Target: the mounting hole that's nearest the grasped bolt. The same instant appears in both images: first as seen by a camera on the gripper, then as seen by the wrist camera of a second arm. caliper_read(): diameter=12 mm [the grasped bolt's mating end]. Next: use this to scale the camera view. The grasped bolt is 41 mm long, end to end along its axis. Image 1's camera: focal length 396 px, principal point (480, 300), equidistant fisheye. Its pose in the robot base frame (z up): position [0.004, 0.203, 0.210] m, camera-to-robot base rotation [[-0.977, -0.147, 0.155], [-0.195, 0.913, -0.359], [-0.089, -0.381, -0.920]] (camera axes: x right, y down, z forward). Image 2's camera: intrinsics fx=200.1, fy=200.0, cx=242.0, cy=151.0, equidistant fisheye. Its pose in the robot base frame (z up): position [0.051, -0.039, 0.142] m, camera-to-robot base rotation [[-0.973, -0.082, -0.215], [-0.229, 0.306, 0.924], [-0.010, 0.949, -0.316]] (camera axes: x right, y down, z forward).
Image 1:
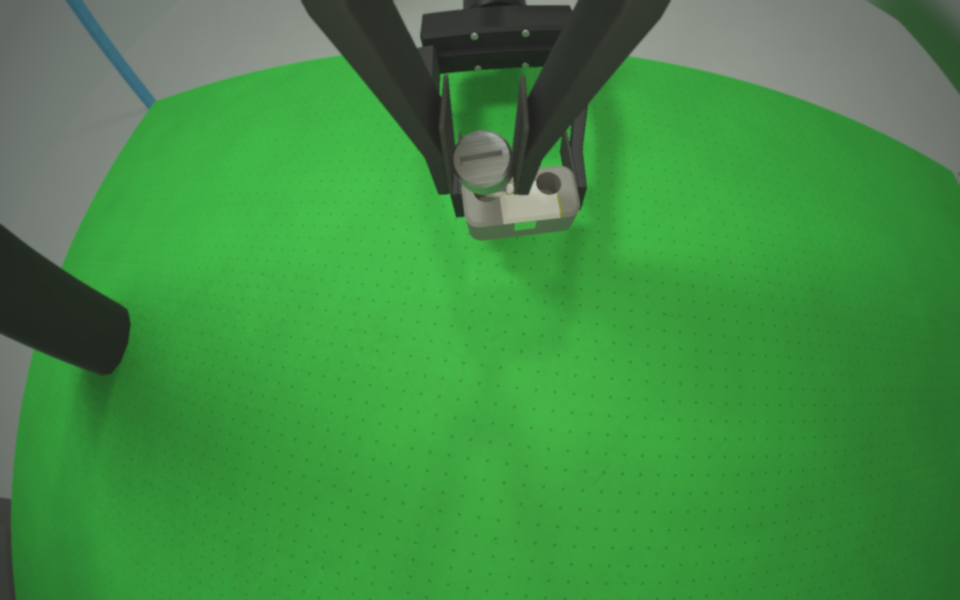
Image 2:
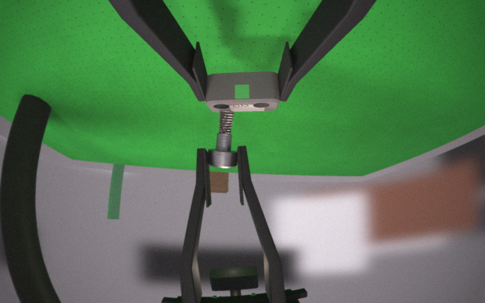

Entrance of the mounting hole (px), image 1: (486, 190)
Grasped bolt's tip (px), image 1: (494, 186)
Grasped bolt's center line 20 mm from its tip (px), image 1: (488, 173)
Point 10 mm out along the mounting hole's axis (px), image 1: (485, 181)
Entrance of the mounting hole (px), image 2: (221, 106)
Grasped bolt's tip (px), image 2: (226, 111)
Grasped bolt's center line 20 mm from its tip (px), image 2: (224, 138)
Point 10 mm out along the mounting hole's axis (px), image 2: (221, 119)
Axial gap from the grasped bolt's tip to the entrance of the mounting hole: 3.9 mm
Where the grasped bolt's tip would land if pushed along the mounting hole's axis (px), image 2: (227, 106)
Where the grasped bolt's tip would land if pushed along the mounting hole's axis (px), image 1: (495, 189)
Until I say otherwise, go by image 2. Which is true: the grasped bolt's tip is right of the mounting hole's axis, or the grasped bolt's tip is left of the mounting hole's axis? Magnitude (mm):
4.1 mm right
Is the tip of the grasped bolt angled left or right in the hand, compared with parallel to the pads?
Right
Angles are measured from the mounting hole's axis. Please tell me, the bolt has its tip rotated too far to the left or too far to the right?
Too far to the right.
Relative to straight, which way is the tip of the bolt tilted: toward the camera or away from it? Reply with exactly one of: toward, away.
toward
